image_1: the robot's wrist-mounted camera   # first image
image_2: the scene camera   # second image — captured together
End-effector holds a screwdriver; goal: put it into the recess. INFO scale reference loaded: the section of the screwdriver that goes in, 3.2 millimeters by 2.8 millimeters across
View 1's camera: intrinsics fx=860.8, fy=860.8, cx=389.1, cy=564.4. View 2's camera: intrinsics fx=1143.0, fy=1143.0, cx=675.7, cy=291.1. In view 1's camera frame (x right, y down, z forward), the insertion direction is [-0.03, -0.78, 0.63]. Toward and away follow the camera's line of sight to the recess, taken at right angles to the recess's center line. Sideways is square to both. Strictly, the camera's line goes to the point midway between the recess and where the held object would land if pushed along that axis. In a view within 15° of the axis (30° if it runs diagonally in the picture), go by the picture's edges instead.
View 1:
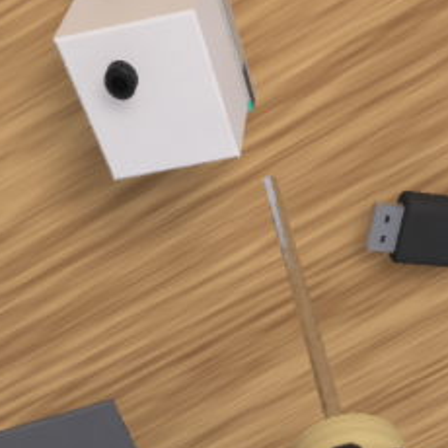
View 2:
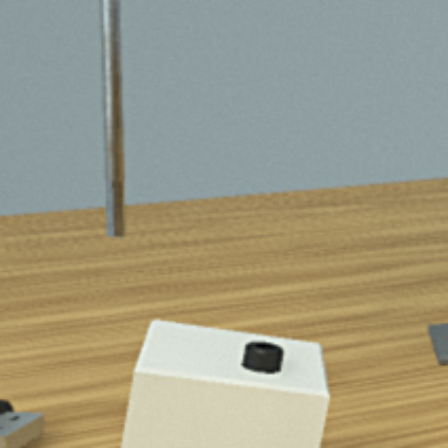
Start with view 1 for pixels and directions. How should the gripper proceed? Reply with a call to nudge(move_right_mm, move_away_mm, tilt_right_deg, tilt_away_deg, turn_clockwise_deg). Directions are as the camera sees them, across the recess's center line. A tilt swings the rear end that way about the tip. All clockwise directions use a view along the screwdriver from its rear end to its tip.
nudge(-34.4, -3.5, -12, 1, -9)

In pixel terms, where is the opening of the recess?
(119, 84)

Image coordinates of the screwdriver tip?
(270, 181)

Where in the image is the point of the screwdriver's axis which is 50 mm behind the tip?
(309, 326)

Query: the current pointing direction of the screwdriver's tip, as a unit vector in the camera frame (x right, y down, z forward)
[-0.23, -0.79, 0.56]

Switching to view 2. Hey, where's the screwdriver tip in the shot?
(116, 236)

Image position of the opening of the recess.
(265, 346)

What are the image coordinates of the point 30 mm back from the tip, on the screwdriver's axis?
(111, 67)

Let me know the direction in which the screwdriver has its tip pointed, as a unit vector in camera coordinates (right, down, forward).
[-0.04, 0.99, 0.14]

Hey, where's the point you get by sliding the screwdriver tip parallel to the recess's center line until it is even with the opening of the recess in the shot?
(107, 291)

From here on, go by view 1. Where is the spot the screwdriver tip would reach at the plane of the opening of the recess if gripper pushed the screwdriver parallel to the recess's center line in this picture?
(272, 158)

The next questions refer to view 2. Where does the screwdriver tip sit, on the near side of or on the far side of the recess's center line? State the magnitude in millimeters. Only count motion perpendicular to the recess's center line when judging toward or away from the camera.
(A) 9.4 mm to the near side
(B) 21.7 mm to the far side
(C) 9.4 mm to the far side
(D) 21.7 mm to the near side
B

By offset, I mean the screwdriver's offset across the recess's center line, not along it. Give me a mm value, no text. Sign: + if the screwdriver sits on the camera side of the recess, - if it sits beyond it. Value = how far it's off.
-21.7
